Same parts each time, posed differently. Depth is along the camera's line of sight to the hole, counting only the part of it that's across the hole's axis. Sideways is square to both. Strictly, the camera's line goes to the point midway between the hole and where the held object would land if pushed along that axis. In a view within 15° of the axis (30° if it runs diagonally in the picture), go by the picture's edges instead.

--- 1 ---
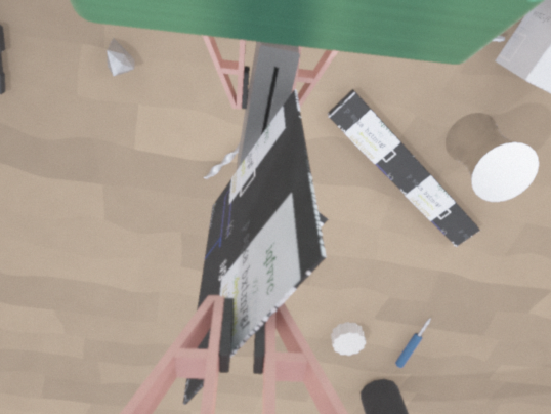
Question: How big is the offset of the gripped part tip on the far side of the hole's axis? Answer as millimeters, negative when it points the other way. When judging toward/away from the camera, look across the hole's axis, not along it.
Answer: 2.5
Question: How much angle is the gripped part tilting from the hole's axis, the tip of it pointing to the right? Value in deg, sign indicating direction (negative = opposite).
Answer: -1
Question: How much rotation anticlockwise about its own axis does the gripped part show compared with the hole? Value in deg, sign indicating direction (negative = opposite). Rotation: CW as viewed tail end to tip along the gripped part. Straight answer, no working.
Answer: -23
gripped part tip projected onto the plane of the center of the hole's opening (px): [251, 148]

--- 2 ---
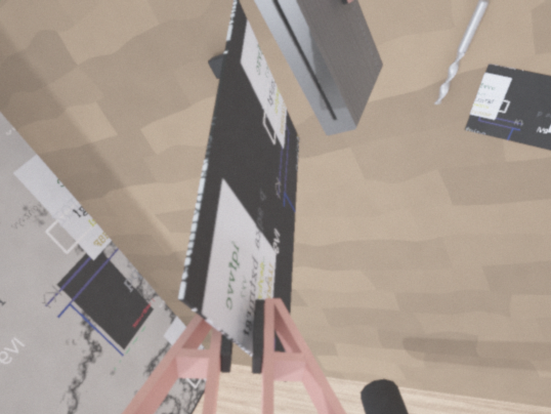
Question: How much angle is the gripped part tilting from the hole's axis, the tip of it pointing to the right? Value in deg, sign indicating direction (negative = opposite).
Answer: -18
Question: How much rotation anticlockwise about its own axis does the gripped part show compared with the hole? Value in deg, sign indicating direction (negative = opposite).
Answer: -13
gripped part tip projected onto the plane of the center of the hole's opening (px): [290, 49]
